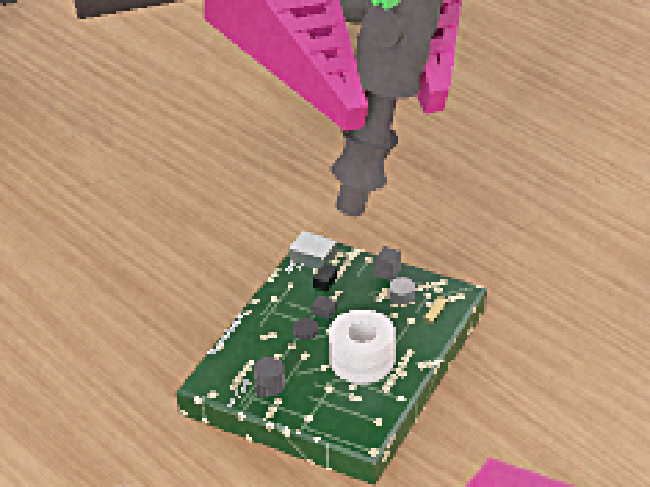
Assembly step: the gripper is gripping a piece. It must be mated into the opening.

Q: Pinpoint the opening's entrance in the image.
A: (361, 331)

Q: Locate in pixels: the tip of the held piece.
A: (350, 208)

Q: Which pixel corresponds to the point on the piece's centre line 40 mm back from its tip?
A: (396, 34)

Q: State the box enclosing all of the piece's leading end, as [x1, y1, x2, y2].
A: [335, 200, 364, 217]

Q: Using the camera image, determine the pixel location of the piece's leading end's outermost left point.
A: (335, 205)

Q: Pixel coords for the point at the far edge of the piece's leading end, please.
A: (349, 200)

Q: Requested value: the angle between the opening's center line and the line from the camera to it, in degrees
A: 48°

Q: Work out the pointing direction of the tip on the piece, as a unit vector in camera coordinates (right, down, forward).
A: [-0.22, 0.68, 0.70]

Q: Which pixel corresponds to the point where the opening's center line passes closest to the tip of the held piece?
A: (361, 229)

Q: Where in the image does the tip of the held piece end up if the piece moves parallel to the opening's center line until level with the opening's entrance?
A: (351, 311)

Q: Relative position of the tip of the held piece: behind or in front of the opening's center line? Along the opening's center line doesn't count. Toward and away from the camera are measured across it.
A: behind

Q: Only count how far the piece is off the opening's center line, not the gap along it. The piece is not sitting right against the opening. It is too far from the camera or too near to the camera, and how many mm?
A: Too far from the camera, by 7.2 mm.

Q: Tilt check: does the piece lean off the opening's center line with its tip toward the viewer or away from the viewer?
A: toward

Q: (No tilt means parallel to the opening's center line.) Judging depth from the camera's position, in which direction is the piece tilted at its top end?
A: Away from the camera's position

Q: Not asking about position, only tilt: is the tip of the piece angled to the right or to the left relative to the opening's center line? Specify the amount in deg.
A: left, 14°

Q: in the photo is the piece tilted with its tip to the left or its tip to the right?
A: left
